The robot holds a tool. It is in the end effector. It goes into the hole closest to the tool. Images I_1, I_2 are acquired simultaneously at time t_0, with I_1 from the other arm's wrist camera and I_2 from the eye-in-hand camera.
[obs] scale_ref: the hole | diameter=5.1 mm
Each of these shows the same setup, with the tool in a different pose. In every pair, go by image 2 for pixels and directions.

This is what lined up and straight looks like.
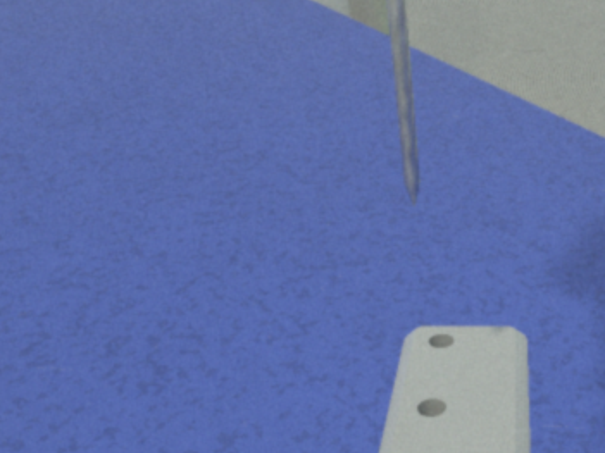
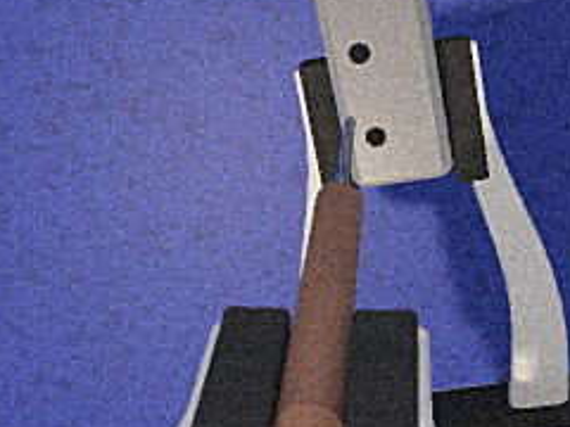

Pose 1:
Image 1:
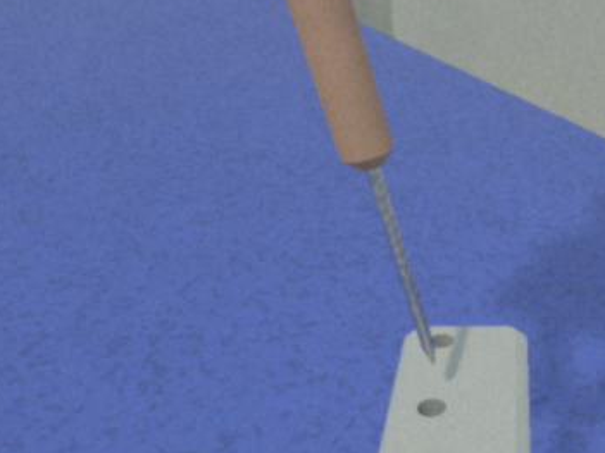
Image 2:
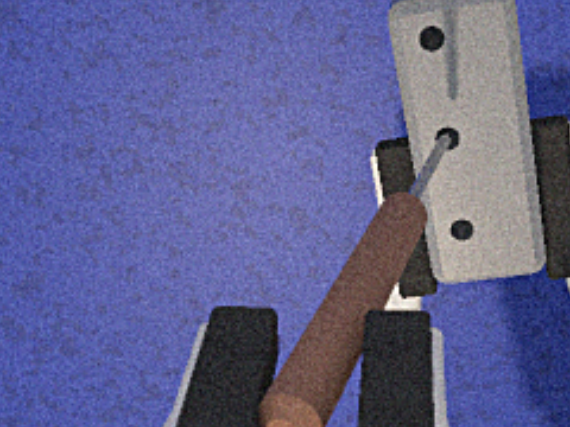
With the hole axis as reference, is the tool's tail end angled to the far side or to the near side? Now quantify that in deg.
Near side, 1 deg
